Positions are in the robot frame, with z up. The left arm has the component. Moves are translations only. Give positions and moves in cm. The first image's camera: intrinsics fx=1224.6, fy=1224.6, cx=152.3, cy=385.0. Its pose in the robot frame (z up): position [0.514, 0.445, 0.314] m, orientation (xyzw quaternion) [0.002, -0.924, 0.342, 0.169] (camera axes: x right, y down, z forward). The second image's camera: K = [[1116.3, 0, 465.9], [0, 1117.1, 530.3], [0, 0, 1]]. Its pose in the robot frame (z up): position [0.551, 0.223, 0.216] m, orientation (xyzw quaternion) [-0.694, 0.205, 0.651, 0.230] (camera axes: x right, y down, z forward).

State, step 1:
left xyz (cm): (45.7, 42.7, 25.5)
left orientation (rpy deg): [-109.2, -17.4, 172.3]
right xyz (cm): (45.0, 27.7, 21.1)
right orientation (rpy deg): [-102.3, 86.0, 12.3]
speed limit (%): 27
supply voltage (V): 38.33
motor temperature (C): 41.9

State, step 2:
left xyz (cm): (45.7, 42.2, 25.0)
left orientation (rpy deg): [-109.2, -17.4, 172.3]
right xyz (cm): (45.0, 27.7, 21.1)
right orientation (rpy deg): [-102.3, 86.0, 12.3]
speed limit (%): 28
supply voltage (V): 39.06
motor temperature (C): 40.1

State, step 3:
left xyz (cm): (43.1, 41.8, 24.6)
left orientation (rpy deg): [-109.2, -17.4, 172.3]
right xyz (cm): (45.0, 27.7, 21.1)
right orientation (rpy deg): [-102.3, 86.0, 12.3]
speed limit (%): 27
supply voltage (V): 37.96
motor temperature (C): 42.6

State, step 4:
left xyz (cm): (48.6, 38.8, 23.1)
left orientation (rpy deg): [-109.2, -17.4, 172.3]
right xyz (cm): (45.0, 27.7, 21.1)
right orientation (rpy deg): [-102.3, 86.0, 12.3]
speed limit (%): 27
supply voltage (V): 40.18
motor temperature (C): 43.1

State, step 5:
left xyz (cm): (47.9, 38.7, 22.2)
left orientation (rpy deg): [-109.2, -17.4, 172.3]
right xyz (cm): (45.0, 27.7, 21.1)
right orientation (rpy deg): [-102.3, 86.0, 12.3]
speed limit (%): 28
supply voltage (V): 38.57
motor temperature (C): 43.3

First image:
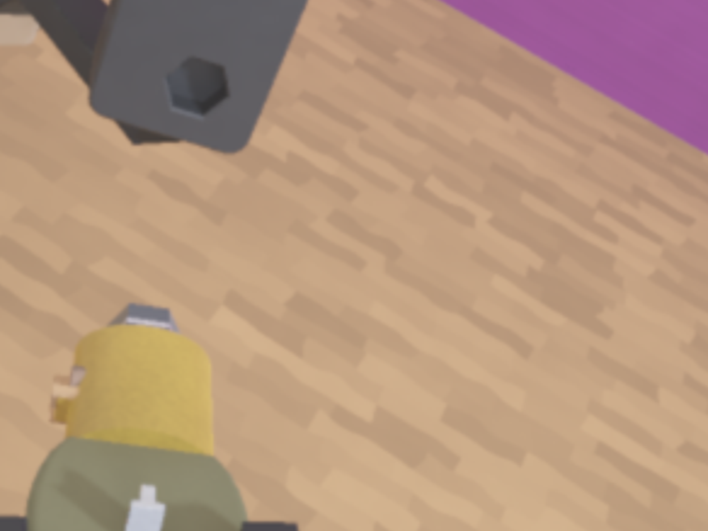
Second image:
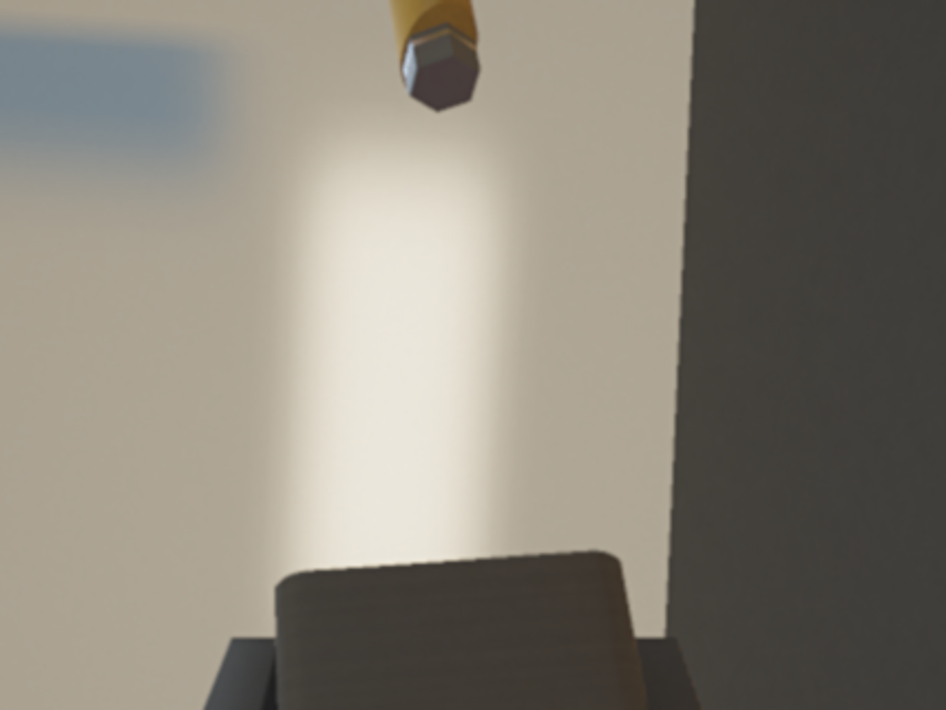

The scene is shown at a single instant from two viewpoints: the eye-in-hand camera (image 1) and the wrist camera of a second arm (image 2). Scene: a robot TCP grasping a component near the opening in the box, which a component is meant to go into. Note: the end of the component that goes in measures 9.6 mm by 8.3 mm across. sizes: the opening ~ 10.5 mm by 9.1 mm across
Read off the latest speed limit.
28%

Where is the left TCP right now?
(47.9, 38.7, 22.2)
